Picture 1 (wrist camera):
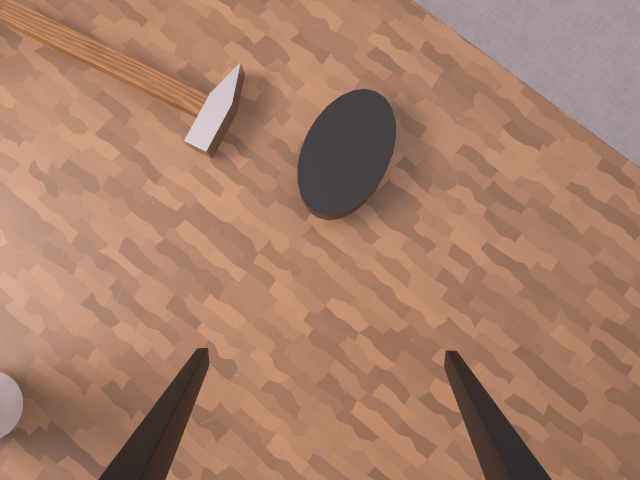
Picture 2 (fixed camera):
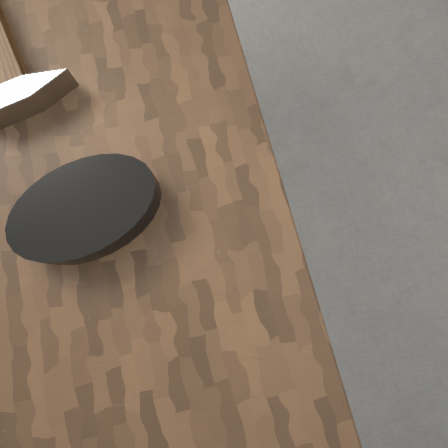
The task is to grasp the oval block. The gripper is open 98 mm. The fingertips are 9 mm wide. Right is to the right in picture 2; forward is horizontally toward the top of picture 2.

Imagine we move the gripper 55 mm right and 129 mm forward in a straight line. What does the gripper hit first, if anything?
Nothing
